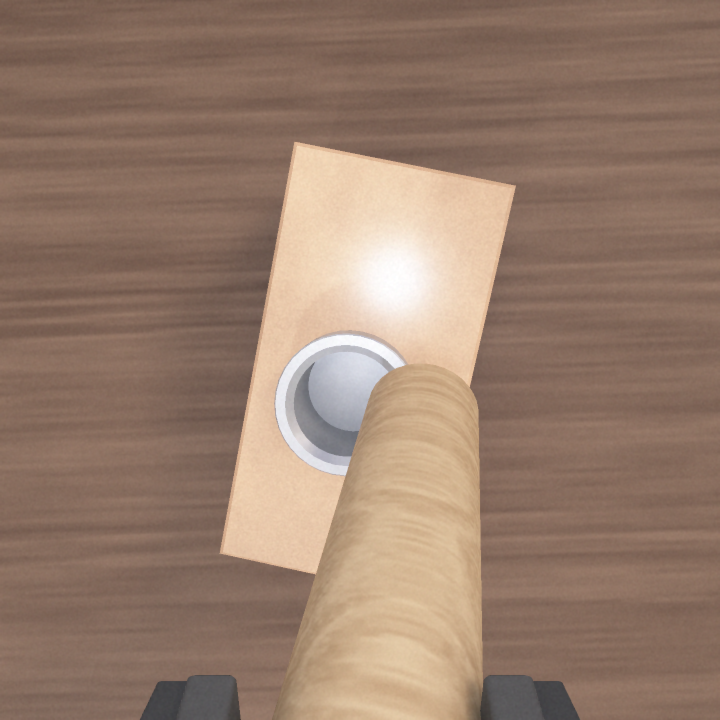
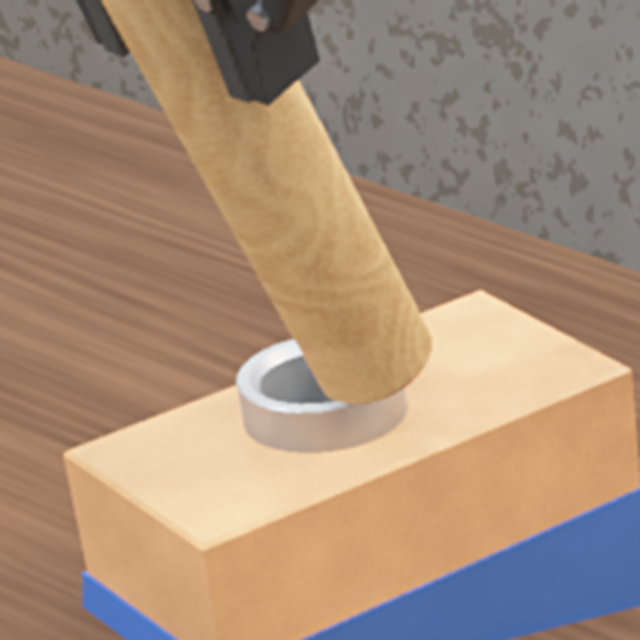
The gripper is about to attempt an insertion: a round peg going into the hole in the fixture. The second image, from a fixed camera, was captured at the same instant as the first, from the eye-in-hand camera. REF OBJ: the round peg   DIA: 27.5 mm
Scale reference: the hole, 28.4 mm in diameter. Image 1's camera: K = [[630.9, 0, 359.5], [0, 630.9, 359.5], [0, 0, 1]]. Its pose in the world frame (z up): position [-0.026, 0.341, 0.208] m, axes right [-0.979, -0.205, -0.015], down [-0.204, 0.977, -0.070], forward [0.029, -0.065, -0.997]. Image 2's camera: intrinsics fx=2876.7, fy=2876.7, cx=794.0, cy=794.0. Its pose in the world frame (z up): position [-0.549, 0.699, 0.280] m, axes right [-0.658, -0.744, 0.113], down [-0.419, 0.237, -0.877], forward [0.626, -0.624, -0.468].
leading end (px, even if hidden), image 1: [422, 409]
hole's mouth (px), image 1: [346, 406]
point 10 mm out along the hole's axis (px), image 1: [343, 414]
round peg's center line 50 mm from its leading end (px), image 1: [403, 546]
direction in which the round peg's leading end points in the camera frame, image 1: [0.16, -0.43, 0.89]
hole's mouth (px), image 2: [319, 371]
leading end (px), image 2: [380, 368]
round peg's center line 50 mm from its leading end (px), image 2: [284, 193]
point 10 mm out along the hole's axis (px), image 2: [313, 332]
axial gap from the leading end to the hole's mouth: 6.0 mm
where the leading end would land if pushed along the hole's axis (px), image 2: [383, 392]
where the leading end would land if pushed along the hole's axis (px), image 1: [421, 404]

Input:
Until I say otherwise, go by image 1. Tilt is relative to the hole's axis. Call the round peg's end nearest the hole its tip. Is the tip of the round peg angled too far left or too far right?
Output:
Too far right

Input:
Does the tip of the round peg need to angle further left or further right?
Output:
Further left

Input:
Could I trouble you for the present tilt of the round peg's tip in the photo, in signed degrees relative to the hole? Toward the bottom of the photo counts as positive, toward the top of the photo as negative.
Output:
-18°

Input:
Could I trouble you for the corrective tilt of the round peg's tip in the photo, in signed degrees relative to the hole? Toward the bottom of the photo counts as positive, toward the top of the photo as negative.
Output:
+18°
